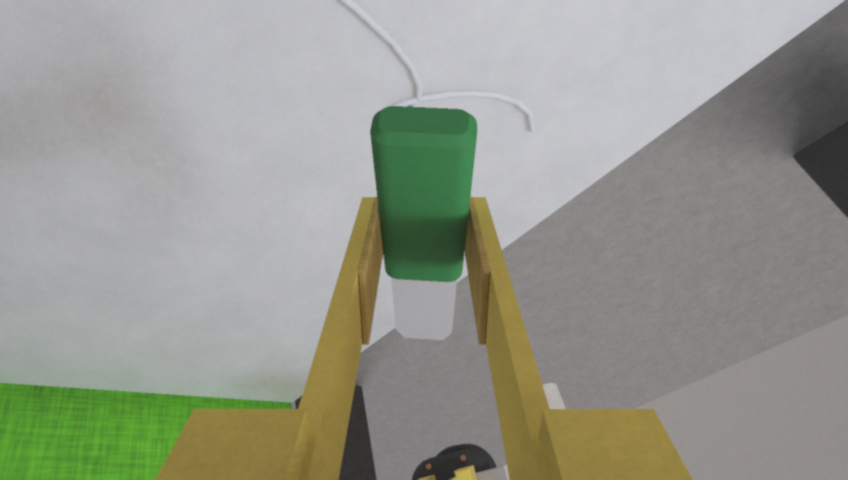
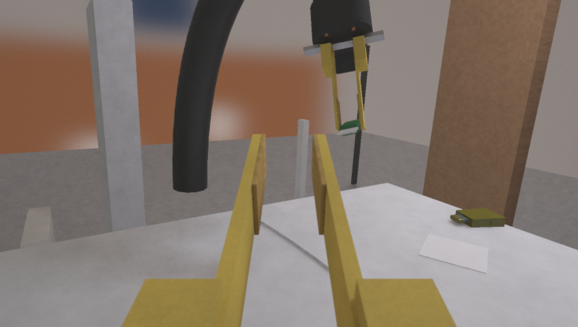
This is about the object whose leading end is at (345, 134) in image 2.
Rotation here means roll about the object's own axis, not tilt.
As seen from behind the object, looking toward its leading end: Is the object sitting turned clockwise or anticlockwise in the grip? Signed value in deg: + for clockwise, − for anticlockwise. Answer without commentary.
4
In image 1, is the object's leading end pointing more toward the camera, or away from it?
away
